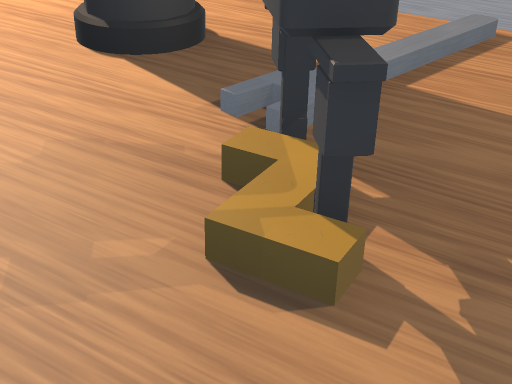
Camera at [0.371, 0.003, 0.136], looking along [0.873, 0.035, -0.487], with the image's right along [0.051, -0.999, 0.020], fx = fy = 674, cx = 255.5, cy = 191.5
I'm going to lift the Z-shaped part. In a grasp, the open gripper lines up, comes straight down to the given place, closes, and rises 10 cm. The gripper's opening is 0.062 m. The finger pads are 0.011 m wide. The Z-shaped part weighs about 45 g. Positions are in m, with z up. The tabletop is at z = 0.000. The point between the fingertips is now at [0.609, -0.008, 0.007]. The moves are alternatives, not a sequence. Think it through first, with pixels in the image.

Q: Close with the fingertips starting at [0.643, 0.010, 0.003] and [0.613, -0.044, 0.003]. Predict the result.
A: Open fingertips: [266, 155] and [396, 193]
Their height above the table: 0.003 m
Way in: a finger hits the Z-shaped part at [264, 130].
Answer: A finger hits the Z-shaped part on the way in.

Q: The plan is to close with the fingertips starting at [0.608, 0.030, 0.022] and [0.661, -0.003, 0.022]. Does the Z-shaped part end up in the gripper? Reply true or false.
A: Open fingertips: [213, 148] and [296, 102]
Their height above the table: 0.022 m
Way in: clear.
Between the pads: nothing. They close 0.005 m short of it.
Answer: false

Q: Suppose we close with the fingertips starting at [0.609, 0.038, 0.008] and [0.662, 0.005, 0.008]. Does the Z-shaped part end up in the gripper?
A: Open fingertips: [193, 179] and [277, 130]
Their height above the table: 0.008 m
Way in: clear.
The fingers overlap it by 0.009 m from their tips.
Width at the pads: 0.022 m
Once gripped, the pads press on it head-on.
Weight: about 45 g
Center of mass: [285, 201], 0.045 m horizontally from the middle of where it's gripped
The pads can hold that.
Answer: Yes
